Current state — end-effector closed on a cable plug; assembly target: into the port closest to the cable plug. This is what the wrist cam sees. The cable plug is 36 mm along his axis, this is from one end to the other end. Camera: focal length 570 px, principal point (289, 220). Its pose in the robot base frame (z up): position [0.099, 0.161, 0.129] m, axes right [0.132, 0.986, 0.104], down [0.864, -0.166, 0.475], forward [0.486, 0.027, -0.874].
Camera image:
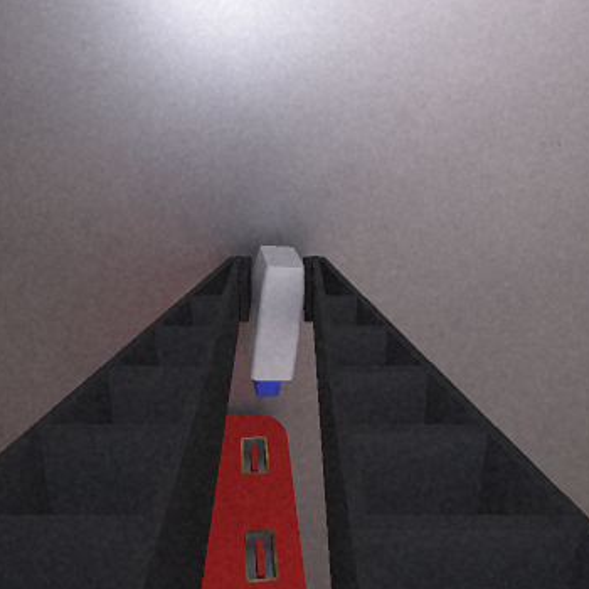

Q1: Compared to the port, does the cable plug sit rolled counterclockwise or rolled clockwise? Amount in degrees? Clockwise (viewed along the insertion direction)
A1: 4 deg counterclockwise
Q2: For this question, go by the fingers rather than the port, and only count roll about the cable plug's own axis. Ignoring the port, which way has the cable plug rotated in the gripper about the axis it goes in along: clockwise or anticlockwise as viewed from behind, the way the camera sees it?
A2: anticlockwise
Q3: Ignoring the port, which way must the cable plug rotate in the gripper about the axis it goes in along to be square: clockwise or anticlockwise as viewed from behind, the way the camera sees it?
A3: clockwise
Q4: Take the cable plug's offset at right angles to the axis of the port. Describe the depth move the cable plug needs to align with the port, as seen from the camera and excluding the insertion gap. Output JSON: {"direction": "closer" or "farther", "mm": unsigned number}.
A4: {"direction": "farther", "mm": 2}
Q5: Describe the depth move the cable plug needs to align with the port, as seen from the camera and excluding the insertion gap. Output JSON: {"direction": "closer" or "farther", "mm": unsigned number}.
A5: {"direction": "farther", "mm": 2}
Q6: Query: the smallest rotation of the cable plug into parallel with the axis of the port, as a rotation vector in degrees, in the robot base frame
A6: [2, 11, 5]
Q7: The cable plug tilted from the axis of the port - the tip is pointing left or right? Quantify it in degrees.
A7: 4 deg left
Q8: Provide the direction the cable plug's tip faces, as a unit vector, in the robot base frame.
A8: [0.94, -0.28, 0.19]
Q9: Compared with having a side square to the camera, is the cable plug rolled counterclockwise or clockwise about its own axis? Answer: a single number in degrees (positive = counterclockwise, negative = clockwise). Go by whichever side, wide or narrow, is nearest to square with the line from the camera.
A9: 13
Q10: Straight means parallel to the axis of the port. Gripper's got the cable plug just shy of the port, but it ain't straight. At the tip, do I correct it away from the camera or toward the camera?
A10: Away
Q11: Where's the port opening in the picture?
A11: (254, 454)
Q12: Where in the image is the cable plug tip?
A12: (264, 384)
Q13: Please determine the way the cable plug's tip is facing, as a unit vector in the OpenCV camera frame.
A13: [-0.13, 0.95, 0.28]
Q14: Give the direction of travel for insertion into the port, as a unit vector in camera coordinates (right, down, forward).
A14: [-0.07, 0.88, 0.47]
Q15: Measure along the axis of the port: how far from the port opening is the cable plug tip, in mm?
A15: 29 mm
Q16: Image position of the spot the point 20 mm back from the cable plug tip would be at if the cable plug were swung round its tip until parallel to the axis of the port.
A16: (268, 322)
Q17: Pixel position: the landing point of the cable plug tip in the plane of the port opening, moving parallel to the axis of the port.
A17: (259, 459)
